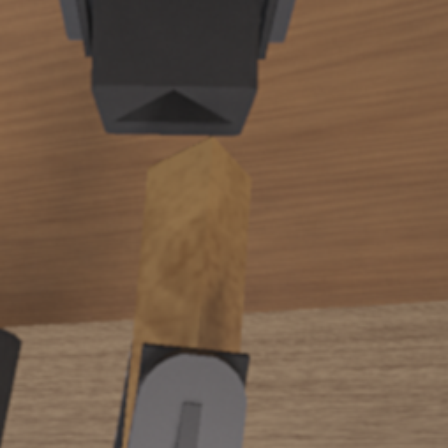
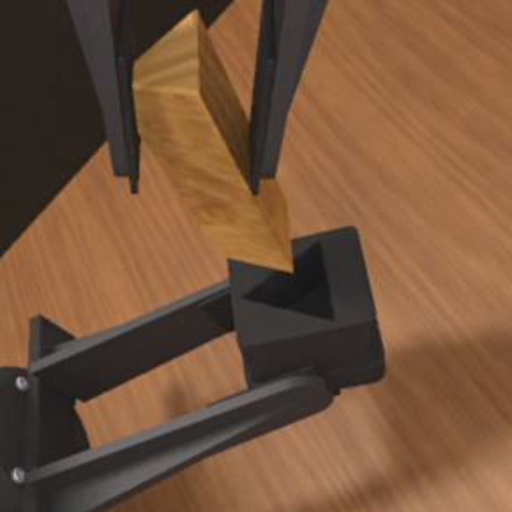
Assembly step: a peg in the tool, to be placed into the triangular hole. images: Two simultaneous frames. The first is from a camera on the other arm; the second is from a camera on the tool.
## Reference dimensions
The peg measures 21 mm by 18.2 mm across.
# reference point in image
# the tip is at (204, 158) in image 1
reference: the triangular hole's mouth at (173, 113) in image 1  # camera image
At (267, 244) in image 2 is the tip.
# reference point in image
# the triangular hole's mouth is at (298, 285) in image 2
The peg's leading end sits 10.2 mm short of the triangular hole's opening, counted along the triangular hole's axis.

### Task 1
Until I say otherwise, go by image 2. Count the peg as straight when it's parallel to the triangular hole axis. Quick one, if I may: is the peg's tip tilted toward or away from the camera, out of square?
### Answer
Away
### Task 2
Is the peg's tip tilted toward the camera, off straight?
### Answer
No.
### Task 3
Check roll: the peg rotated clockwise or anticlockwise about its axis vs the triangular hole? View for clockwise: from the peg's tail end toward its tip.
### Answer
clockwise
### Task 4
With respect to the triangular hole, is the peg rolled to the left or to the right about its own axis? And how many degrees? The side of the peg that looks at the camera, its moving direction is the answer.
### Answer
left, 4°
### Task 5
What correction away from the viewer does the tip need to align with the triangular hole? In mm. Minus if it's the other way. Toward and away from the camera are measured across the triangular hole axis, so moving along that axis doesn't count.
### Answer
-6.5
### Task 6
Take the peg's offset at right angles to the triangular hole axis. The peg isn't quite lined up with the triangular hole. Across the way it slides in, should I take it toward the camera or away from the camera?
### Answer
toward
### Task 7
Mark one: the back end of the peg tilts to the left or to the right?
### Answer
left
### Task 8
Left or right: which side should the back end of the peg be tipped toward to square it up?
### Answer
Right
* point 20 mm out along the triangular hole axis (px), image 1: (170, 212)
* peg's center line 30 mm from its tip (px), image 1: (192, 310)
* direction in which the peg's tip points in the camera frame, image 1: [0.09, -0.98, 0.17]
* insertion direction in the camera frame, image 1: [0.03, -1.00, 0.01]
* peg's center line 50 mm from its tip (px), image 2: (183, 93)
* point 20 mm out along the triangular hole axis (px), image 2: (287, 232)
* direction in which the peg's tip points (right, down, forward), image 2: [0.40, 0.35, 0.85]
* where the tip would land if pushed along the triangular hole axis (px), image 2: (273, 270)
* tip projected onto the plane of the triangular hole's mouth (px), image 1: (205, 106)
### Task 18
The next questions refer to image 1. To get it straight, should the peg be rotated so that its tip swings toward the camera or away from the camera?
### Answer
Toward the camera
